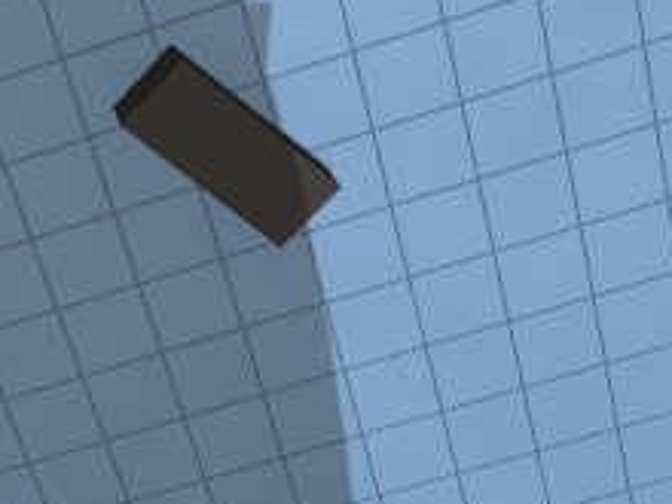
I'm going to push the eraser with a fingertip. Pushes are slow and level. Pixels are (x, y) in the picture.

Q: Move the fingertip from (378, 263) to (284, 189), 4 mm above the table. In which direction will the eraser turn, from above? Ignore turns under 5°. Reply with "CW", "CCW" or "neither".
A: neither
